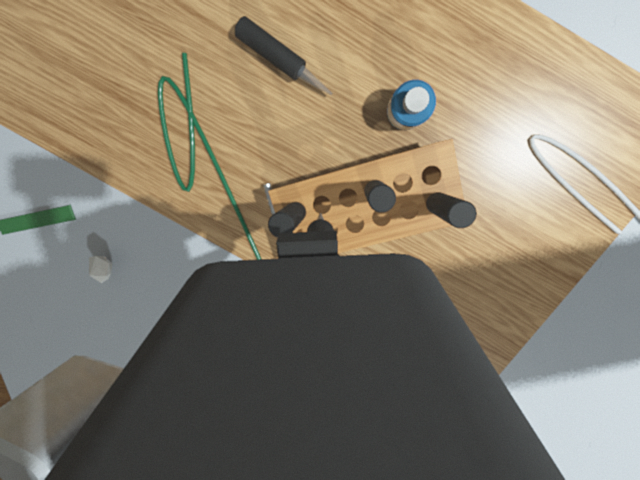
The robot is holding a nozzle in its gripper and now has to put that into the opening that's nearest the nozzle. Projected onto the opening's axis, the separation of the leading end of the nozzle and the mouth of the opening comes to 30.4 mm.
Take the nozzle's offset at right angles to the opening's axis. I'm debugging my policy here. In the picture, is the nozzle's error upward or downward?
Downward
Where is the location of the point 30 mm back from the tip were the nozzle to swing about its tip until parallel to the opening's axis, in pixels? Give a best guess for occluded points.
(315, 221)
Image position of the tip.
(320, 214)
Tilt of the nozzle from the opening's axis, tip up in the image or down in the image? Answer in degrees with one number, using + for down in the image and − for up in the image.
-11
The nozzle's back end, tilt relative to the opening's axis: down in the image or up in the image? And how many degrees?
down, 11°
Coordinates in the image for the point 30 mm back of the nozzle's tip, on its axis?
(320, 230)
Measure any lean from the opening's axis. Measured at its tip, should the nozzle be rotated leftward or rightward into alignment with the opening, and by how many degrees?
Rightward, 5°
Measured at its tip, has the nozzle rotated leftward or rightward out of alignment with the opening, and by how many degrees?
Leftward, 5°
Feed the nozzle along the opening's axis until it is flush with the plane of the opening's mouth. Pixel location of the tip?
(323, 208)
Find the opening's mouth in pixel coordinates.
(321, 205)
